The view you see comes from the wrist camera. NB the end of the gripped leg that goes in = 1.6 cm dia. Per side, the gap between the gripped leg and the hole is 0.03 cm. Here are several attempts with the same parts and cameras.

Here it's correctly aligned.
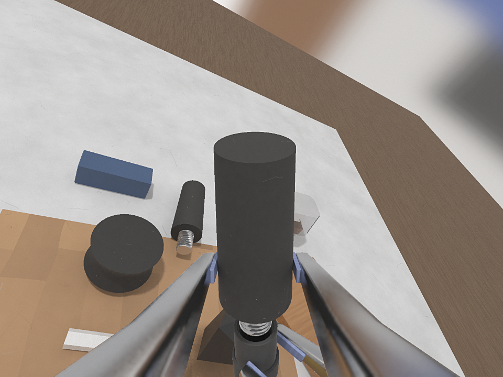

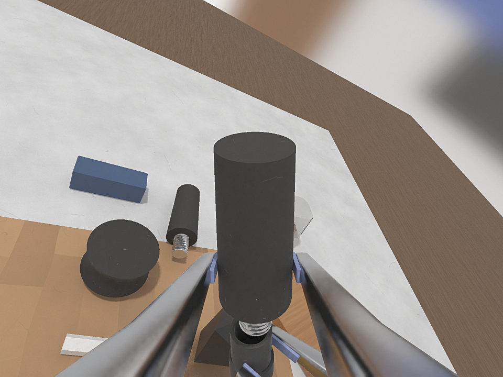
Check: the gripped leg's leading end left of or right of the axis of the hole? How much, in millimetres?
Right, 2.2 mm
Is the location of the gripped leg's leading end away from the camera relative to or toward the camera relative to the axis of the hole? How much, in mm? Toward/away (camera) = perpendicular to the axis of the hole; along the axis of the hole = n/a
Toward, 2.5 mm
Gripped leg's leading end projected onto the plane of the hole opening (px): x=255, y=332
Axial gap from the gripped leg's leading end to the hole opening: 7.8 mm

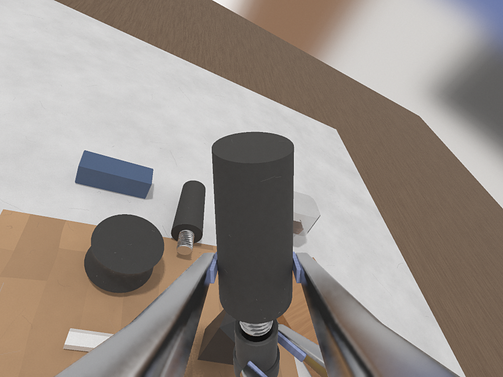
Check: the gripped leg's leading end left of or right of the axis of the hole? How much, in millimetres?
0.0 mm
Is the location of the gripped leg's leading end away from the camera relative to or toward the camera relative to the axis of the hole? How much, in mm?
0.0 mm
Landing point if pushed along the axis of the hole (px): x=256, y=325
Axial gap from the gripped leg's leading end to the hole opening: 2.3 mm

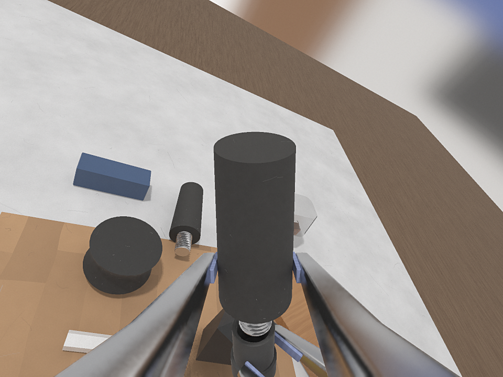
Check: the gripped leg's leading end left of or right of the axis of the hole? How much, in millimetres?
Right, 1.0 mm
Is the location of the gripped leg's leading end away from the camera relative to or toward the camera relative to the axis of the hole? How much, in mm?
Toward, 1.6 mm
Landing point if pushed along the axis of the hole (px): x=255, y=328
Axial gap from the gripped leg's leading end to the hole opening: 5.0 mm

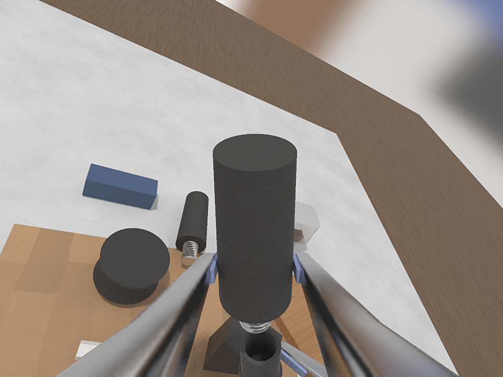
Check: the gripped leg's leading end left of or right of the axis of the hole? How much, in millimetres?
Left, 2.6 mm
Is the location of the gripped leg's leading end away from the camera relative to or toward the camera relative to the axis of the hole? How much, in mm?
Away, 0.4 mm
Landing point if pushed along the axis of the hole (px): x=255, y=343
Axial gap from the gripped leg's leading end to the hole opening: 19.4 mm

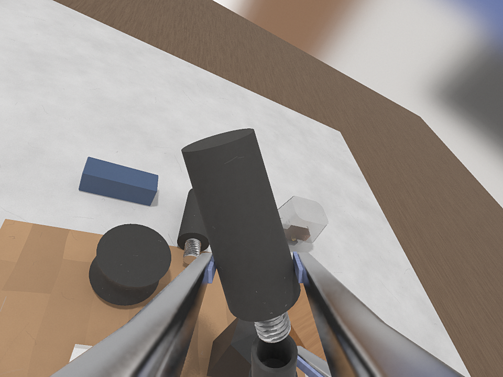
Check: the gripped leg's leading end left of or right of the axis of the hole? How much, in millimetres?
Left, 0.4 mm
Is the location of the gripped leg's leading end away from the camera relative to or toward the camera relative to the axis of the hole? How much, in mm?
Away, 4.5 mm
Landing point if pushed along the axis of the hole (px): x=274, y=340
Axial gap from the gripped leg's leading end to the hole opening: 7.7 mm

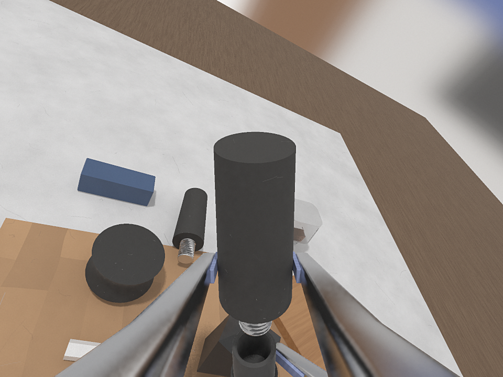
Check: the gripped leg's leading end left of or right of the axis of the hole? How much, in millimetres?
Right, 0.8 mm
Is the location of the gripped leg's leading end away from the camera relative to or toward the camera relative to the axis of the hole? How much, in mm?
Away, 5.4 mm
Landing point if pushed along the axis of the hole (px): x=255, y=335
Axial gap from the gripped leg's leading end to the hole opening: 9.9 mm

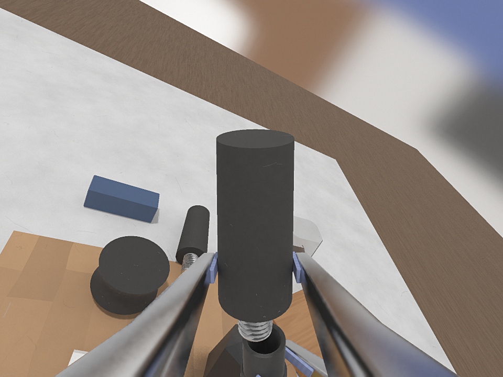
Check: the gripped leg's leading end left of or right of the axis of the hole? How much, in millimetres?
Left, 4.2 mm
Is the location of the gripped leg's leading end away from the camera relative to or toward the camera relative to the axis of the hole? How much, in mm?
Toward, 3.8 mm
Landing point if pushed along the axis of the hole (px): x=255, y=344
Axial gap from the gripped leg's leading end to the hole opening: 10.6 mm
